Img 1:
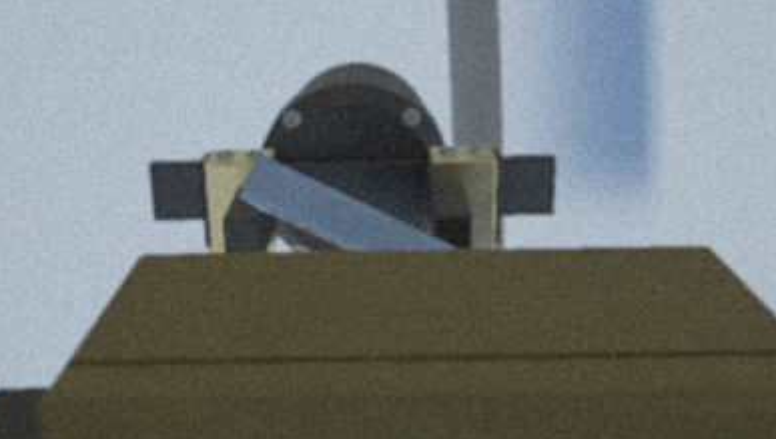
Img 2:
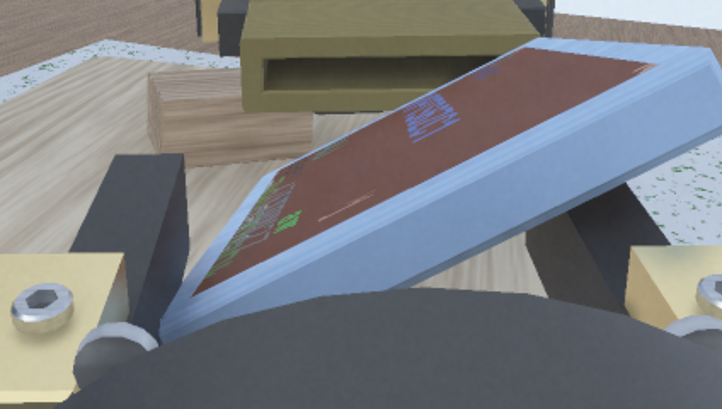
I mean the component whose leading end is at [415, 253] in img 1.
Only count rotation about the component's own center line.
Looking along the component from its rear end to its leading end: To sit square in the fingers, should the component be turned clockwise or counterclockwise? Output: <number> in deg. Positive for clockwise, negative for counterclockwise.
26.3
